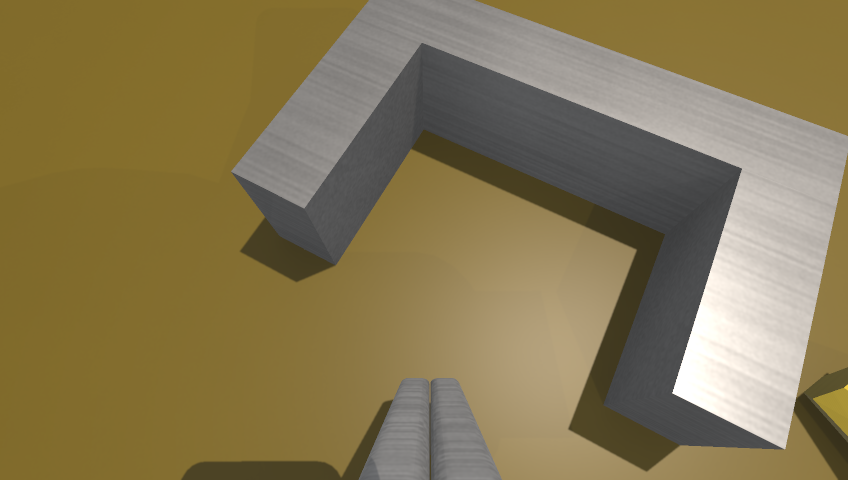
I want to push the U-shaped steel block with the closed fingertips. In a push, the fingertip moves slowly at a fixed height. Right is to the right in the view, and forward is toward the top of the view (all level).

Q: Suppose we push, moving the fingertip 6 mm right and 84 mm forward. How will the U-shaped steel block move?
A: It slides, and turns clockwise by about 15° (seen from above).
